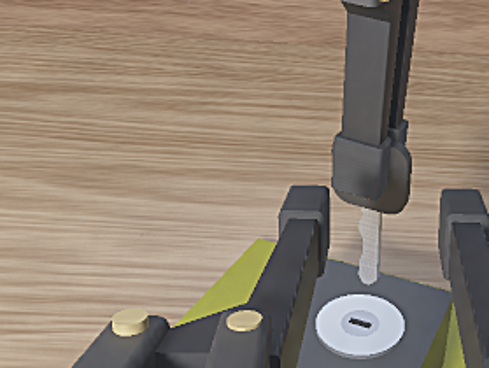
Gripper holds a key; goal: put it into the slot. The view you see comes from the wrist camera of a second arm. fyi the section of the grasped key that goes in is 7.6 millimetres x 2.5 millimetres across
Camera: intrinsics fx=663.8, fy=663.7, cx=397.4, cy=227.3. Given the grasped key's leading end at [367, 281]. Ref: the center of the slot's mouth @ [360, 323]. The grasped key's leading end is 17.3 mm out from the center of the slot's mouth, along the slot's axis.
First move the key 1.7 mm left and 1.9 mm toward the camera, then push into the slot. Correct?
No. Swing the key's top 4 deg away from the camera, pivoting on its leading end. Then make that move, and push it straight in.
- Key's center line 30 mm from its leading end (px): [369, 210]
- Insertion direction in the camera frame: [-0.07, 0.82, 0.56]
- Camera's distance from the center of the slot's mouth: 23.6 cm
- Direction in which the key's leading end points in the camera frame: [-0.05, 0.78, 0.62]
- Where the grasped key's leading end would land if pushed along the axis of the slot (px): [365, 319]
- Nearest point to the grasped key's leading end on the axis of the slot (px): [362, 284]
